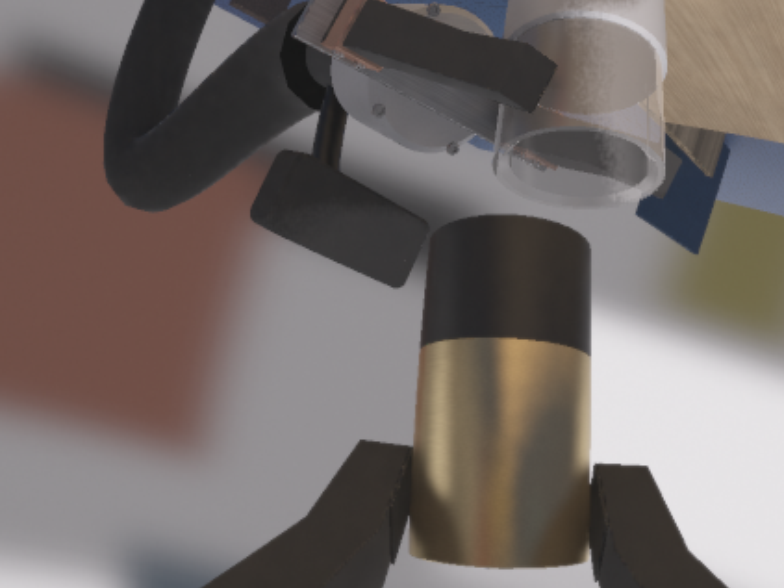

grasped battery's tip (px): (510, 248)
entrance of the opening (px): (578, 172)
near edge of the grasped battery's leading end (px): (507, 212)
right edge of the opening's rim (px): (648, 178)
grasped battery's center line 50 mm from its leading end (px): (500, 500)
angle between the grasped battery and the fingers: 57°
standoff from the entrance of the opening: 26.8 mm
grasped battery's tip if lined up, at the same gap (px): (573, 276)
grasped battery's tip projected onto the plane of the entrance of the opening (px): (520, 136)

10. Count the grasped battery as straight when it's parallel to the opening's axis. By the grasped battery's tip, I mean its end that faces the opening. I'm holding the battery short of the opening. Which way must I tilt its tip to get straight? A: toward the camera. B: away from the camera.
A

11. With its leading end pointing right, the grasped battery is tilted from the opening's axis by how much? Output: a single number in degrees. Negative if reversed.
-2

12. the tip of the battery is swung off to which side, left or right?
left

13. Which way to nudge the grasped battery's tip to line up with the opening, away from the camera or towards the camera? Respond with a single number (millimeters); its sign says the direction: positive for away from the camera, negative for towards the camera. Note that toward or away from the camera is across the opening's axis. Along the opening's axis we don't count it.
15.4

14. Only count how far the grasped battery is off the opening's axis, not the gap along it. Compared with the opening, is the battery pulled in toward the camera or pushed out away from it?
Pulled in
